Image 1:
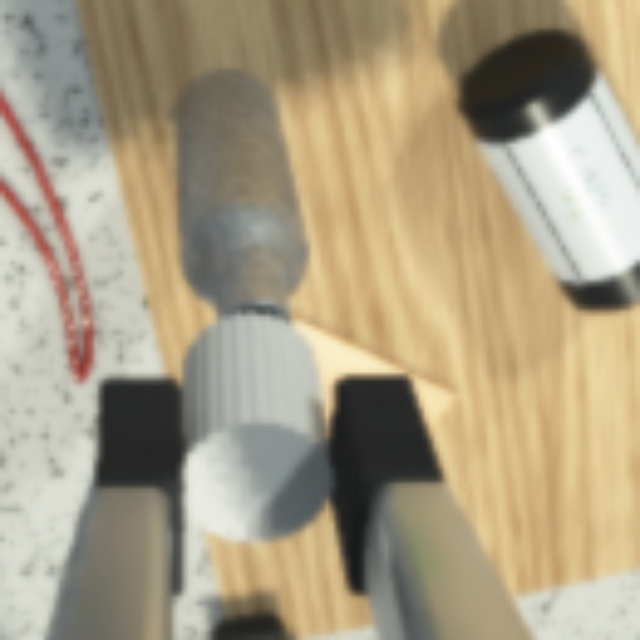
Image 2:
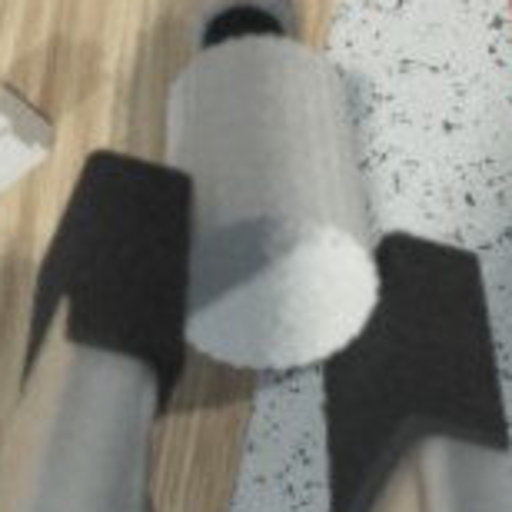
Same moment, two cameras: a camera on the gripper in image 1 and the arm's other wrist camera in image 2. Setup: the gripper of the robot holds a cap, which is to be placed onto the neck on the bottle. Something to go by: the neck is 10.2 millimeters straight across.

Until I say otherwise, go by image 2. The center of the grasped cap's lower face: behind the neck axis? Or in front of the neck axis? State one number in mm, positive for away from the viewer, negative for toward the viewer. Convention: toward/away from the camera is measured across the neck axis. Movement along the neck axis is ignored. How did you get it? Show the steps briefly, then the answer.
Image 2: leading end at (258, 108), neck at (244, 39)
Image 1: leading end at (250, 371), neck at (255, 333)
Let g be the gap along the axis, d the offset away from image 2's camera, and s the offset to the right in image 2
s ≈ 1.2 mm
In image 2 it looks 6.5 mm out along the axis: 0.58 g + 0.81 d = 6.5
In image 1 it looks 4.6 mm out along the axis: 0.52 g - 0.83 d + 0.19 s = 4.6
Solving: g = 9.9 mm, d = 0.9 mm
=> +0.9
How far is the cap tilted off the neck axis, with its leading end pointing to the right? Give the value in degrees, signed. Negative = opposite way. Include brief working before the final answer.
Leading end at (258, 108)
20 mm back along its center line: (270, 259)
If it were straight, that would be at (262, 256)
The difference has a component of 7.4 px to the right
At about 11.81 px/mm, that's 7.4 / 11.81 = 0.6 mm
Its rear end leans asin(0.6 / 20) = 2° that way, so its leading end points to the left
=> -2
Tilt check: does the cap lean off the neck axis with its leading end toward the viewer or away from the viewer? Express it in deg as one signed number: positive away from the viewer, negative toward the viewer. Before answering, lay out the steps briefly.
If it were straight, the cap would be seen about 38° from end-on
It's seen about 39° from end-on
Its rear end leans 39 - 38 = 1° away from the viewer, so its leading end points toward the viewer
=> -1
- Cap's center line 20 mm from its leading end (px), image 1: (255, 463)
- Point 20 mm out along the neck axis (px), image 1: (267, 418)
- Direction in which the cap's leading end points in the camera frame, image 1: [-0.02, -0.36, 0.93]
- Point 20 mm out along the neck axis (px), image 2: (247, 171)
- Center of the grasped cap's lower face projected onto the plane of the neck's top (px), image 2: (256, 46)
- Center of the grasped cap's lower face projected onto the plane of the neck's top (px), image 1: (245, 331)
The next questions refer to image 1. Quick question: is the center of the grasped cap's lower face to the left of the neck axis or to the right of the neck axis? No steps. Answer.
Left
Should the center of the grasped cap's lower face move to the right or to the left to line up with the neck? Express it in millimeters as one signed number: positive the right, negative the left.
+1.4
